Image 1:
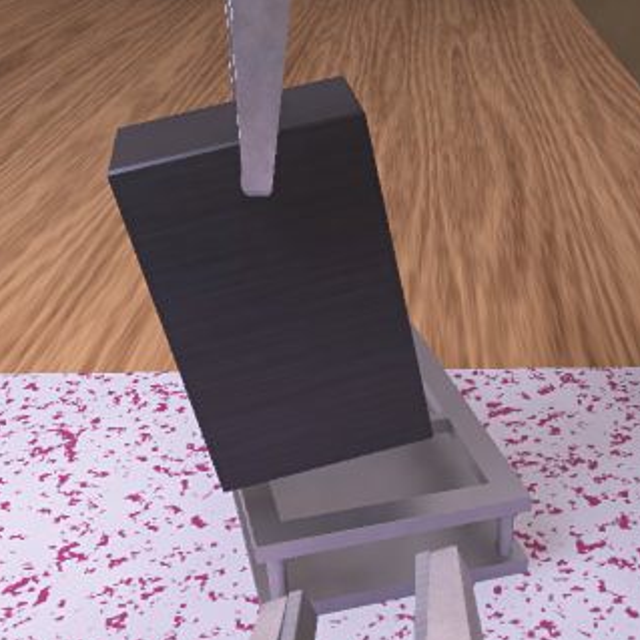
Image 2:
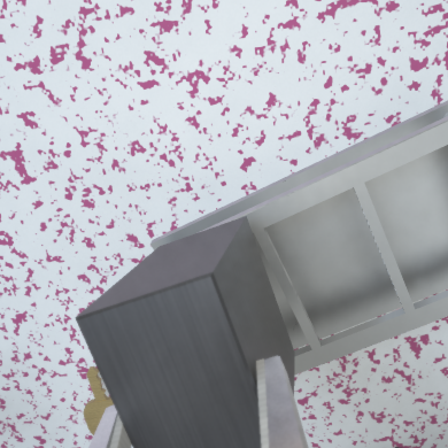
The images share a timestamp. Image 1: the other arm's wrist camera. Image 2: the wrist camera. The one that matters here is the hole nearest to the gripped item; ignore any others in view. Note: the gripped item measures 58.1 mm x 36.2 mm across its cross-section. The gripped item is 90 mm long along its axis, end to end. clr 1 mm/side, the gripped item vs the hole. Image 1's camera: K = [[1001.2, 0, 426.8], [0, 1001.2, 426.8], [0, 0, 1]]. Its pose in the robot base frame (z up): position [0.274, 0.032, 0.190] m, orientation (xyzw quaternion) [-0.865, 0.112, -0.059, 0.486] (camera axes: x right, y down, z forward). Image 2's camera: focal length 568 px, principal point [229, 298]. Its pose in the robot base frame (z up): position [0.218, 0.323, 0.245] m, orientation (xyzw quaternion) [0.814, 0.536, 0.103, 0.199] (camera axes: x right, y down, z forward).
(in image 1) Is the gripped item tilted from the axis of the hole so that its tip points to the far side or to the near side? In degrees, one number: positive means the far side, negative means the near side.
2

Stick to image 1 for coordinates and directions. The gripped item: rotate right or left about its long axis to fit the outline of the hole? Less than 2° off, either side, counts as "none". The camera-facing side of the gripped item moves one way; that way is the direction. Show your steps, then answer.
Across its tip, its midline runs from [224, 457] to [418, 406]
Matched to the hole, that would run from [225, 462] to [416, 401]
So it's rolled about 6° left
So: Right

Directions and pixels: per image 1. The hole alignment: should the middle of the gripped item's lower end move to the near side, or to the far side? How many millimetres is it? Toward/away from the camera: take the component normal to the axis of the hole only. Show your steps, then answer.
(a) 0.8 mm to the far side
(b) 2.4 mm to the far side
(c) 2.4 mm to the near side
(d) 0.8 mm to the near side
Image 1: tip at [322, 431], hole at [371, 465]
Image 2: tip at [228, 299], hole at [243, 311]
Let g be the gap along the axis, d the offset away from image 1's camera, and s the offset to the right in image 1
s ≈ -13.4 mm
In image 1 it looks 10.4 mm out along the axis: 0.83 g + 0.55 d + 0.02 s = 10.4
In image 2 it looks -6.2 mm across the axis (right is positive): 0.96 d + 0.29 s = -6.2
Solving: g = 14.5 mm, d = -2.4 mm
So: b

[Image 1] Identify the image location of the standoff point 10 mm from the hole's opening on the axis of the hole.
[369, 436]

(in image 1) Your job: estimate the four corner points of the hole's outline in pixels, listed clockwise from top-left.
[258, 449], [448, 418], [489, 483], [281, 521]

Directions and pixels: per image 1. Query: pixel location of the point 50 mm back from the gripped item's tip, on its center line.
[277, 272]

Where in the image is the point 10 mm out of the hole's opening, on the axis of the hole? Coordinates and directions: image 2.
[243, 322]

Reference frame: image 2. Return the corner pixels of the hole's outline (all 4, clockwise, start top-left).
[170, 270], [253, 232], [312, 349], [234, 380]

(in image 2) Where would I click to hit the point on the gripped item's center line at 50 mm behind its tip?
[209, 345]

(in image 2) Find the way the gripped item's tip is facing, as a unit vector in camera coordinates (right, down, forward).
[0.12, -0.28, 0.95]

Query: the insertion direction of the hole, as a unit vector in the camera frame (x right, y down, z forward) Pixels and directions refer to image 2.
[0.04, -0.43, 0.90]

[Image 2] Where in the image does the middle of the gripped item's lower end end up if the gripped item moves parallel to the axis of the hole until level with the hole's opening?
[229, 284]

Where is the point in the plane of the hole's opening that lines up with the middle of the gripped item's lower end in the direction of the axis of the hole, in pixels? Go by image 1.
[325, 473]
